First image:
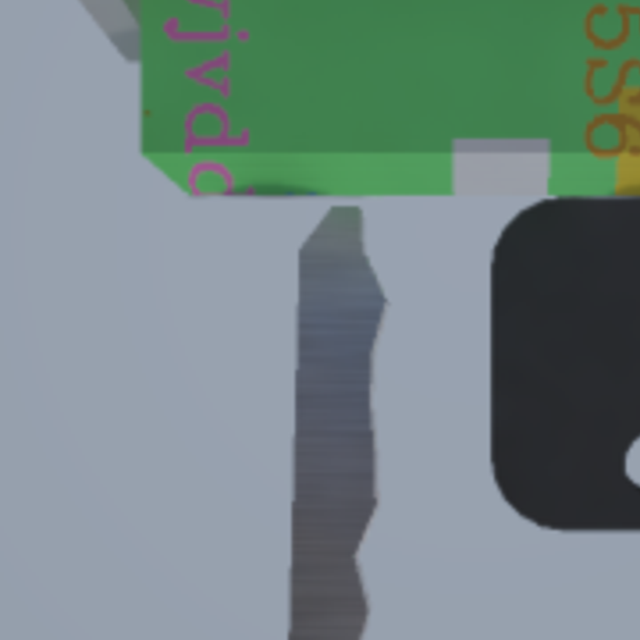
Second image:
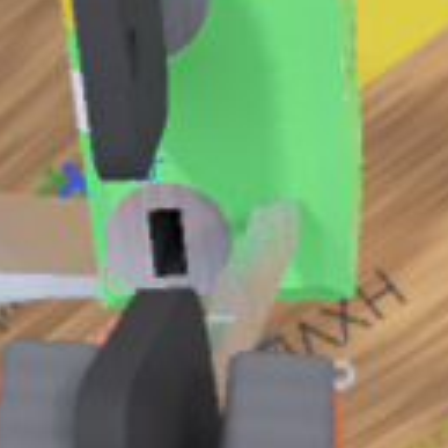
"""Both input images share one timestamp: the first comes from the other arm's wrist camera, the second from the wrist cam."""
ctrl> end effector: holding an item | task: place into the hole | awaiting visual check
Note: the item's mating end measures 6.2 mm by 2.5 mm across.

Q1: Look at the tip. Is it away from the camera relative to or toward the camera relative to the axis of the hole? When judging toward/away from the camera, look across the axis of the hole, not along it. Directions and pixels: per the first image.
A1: Away

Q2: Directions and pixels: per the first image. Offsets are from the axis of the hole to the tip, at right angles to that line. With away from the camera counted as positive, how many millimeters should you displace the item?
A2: -10.9 mm

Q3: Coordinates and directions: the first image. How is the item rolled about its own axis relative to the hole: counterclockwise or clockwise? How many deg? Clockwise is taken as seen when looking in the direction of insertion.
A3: Counterclockwise, 3°

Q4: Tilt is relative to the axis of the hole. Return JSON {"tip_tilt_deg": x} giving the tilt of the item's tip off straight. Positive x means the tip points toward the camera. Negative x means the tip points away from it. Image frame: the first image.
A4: {"tip_tilt_deg": -8}

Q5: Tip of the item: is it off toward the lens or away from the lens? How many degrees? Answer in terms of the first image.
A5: Away from the lens, 8°

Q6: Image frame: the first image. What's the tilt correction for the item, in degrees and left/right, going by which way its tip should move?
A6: 2° left

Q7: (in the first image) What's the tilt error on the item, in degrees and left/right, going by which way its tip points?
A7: 2° right
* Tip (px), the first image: (347, 208)
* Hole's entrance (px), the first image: (284, 195)
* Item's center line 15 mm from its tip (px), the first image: (342, 428)
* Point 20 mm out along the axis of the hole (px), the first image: (284, 514)
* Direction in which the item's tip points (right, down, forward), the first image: [0.02, -0.99, 0.13]
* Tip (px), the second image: (285, 207)
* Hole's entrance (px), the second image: (167, 242)
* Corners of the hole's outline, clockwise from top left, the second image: (146, 209), (181, 207), (188, 275), (154, 277)
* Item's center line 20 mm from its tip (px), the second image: (235, 308)
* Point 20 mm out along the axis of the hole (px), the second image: (139, 341)
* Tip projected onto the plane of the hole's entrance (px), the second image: (286, 203)
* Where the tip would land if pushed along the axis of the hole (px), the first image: (347, 196)
